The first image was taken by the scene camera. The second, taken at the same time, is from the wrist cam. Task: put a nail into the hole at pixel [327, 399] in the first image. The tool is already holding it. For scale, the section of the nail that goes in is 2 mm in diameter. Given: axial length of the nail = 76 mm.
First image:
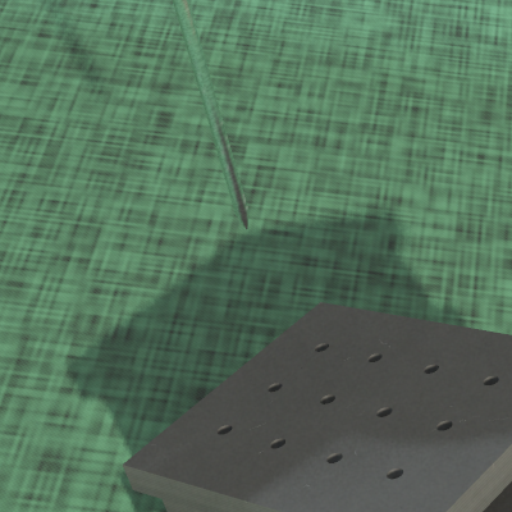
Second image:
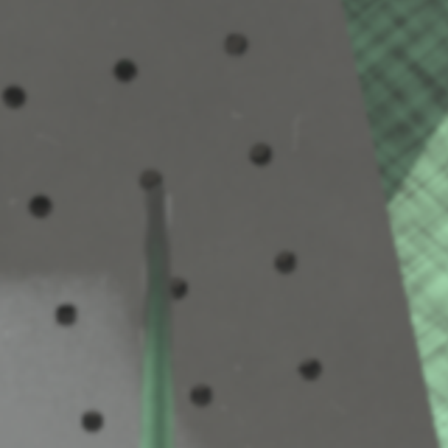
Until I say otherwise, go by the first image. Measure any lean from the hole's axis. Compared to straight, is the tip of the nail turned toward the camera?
No
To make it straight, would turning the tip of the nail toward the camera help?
Yes
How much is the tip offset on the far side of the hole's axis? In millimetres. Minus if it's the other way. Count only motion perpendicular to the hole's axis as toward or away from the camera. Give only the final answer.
5
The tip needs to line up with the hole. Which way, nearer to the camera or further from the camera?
Nearer
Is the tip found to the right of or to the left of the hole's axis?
Left
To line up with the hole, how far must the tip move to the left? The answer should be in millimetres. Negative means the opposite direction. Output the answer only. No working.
-3
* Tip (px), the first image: (246, 228)
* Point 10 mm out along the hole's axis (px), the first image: (308, 345)
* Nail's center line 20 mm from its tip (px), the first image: (214, 117)
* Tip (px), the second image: (157, 184)
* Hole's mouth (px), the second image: (150, 180)
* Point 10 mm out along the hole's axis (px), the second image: (154, 201)
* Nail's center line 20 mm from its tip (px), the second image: (157, 297)
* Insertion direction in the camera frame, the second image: [-0.04, -0.07, 1.00]
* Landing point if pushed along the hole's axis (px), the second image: (145, 126)
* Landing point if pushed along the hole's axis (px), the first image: (304, 391)
